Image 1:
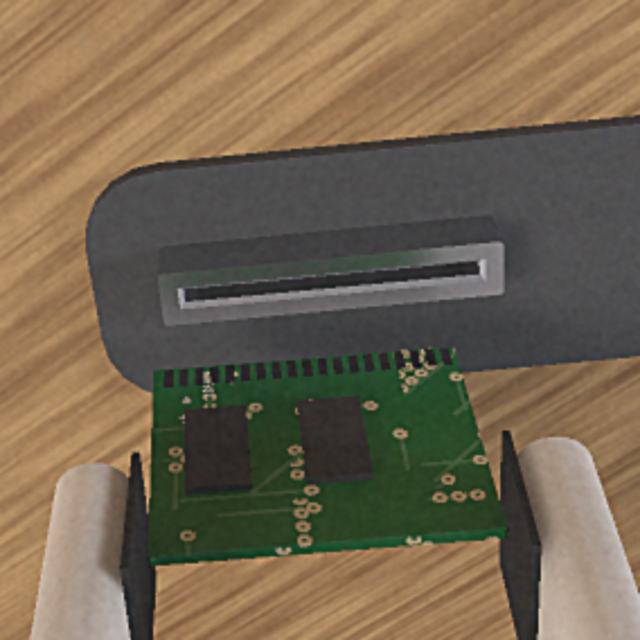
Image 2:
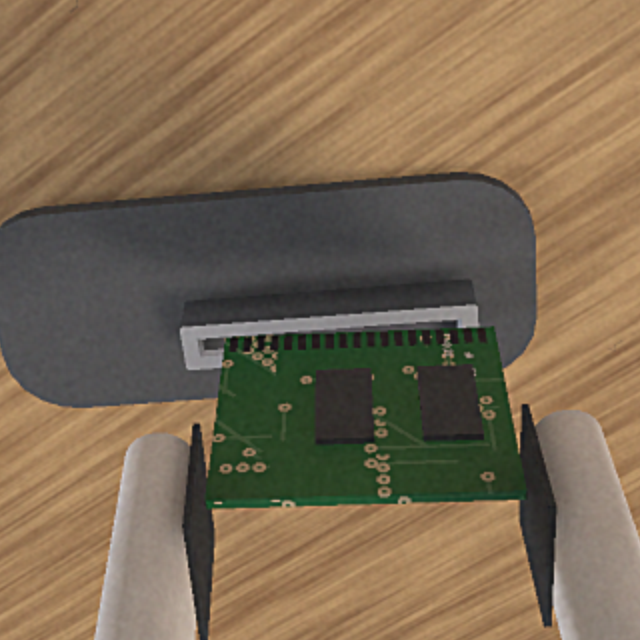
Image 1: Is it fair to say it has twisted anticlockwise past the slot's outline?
No

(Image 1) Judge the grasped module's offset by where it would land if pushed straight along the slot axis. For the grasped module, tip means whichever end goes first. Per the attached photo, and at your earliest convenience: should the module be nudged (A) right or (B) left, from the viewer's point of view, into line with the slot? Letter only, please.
A

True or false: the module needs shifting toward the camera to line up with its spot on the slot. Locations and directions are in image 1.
True
